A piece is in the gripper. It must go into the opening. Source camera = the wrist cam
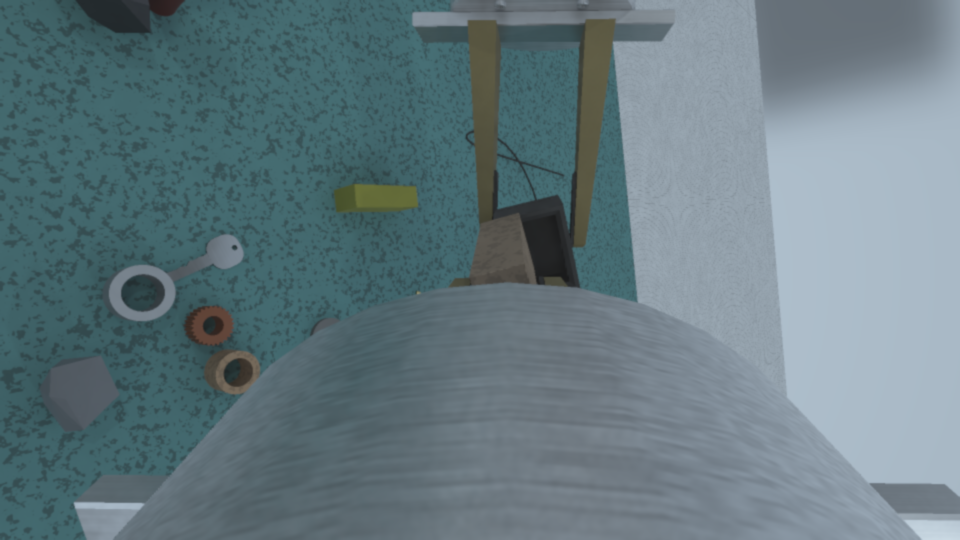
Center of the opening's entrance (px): x=537, y=255
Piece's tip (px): x=507, y=246
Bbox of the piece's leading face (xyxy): [480, 212, 533, 277]
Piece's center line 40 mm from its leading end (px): x=507, y=276
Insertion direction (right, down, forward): [0.04, -0.32, 0.95]
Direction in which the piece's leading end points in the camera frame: [0.04, -0.32, 0.95]
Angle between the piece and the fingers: 0°
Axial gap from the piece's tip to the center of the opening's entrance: 0.2 mm
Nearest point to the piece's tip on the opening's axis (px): x=537, y=255
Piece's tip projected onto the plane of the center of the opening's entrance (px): x=507, y=245

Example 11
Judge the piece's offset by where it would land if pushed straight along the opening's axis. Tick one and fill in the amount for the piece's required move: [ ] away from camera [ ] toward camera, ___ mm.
Away from camera, 5.8 mm

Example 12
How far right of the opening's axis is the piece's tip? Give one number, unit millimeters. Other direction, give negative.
-12.3

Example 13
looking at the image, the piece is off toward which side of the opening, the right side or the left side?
the left side

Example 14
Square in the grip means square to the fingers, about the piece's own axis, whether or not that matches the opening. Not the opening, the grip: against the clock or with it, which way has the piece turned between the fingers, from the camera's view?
against

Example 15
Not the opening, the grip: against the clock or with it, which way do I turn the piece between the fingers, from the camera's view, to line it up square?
with

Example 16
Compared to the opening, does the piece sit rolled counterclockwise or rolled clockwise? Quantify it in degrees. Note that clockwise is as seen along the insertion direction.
Counterclockwise, 2°
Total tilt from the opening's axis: 0°
